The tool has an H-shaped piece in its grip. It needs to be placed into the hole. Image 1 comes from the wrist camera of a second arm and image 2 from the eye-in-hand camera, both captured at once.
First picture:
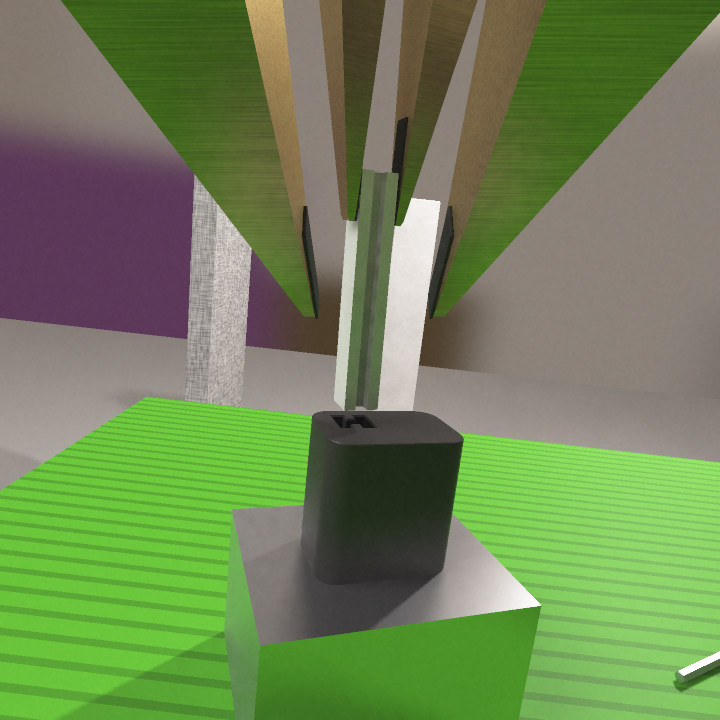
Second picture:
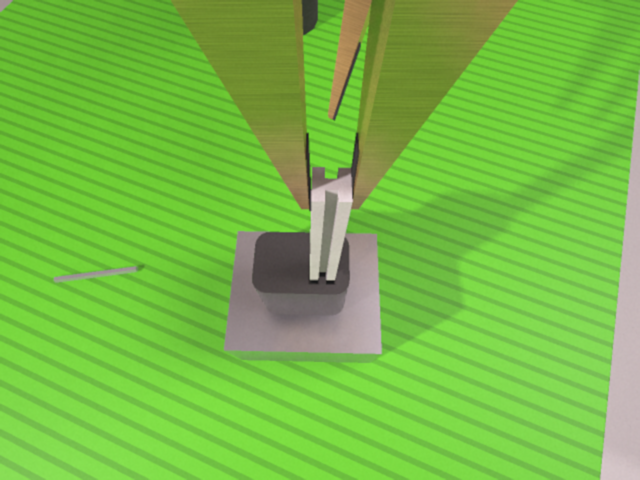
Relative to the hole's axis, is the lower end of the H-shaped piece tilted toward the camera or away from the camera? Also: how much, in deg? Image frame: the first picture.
1° away
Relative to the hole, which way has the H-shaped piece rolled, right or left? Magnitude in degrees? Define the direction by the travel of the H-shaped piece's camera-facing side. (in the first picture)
1° right
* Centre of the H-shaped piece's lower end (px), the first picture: (355, 404)
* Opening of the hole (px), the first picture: (353, 421)
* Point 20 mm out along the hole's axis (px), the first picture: (358, 375)
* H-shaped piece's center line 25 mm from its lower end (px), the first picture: (359, 347)
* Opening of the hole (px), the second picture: (322, 271)
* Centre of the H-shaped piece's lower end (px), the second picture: (322, 267)
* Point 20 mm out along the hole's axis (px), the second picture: (322, 260)
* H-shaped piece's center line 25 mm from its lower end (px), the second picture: (324, 252)
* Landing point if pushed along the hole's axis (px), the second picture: (322, 271)
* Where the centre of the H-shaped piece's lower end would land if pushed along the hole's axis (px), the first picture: (353, 421)
